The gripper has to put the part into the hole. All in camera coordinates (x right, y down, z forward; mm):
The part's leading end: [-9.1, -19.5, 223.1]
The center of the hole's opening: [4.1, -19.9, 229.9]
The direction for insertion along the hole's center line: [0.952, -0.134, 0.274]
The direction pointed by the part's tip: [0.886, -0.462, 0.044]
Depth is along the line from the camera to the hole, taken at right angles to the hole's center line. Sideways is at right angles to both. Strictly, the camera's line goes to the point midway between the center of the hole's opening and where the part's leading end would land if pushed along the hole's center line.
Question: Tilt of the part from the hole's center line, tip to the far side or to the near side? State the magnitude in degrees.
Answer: near side, 11.3°

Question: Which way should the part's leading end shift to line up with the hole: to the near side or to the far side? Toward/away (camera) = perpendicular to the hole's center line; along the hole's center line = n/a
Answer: far side

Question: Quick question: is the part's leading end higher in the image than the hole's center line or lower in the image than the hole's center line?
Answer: higher

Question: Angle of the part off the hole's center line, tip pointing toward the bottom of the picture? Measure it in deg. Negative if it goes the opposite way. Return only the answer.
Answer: -20.6
